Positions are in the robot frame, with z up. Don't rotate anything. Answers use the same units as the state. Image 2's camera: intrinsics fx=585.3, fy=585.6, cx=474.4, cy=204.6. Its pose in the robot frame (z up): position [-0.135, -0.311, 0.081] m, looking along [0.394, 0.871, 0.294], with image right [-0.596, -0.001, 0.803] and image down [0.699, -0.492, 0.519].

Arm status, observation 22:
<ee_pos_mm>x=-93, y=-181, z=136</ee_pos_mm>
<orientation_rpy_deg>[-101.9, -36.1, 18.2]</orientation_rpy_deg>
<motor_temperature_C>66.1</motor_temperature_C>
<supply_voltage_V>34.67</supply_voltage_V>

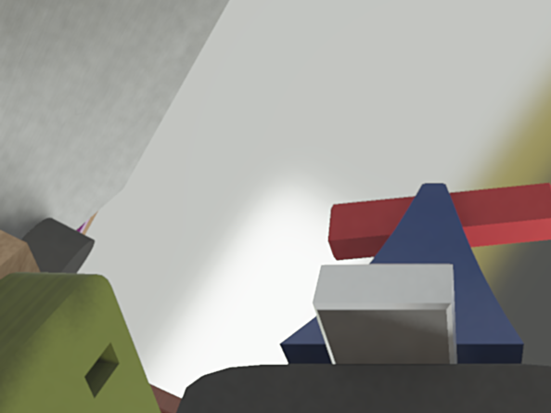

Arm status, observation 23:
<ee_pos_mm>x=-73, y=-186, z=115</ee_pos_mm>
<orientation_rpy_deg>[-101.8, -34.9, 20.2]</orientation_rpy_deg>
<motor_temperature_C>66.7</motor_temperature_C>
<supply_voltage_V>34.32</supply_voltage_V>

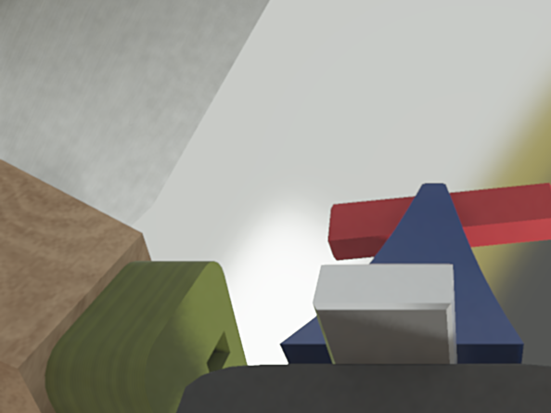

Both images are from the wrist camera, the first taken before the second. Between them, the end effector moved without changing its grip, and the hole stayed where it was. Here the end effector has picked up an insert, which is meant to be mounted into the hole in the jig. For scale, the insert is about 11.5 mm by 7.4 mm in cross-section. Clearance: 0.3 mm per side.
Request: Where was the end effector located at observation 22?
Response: x=-93, y=-181, z=136

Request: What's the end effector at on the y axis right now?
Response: -186

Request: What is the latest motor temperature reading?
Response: 66.7 C

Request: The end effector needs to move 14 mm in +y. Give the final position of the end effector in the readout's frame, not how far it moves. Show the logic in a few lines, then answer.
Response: Now at x=-73, y=-186, z=115
Move by x=0, y=14, z=0
x: -73 + 0 = -73
y: -186 + 14 = -172
z: 115 + 0 = 115
So: x=-73, y=-172, z=115

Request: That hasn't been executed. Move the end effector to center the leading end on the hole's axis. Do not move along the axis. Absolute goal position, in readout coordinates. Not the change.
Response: x=-42, y=-188, z=138
